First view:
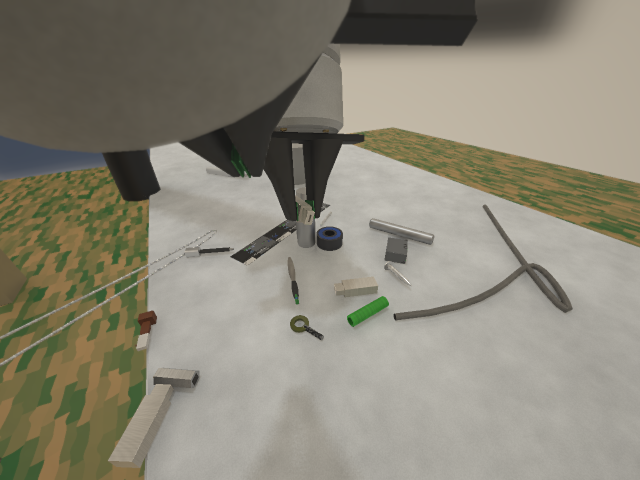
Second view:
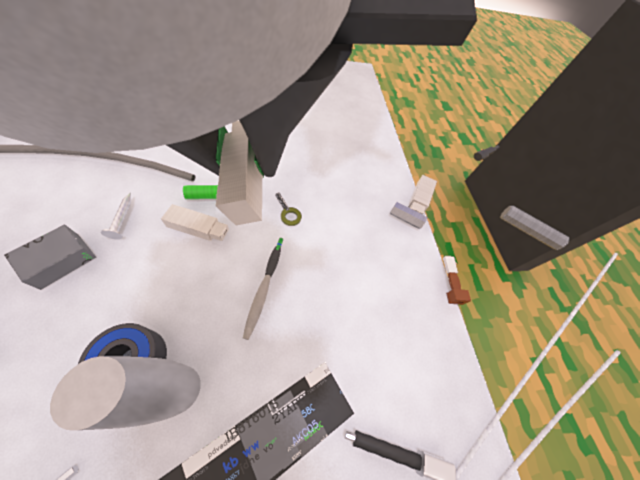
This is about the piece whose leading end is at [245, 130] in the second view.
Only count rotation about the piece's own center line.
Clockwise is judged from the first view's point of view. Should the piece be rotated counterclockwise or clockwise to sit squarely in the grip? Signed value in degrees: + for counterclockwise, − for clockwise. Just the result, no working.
+13
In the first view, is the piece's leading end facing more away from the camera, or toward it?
Toward
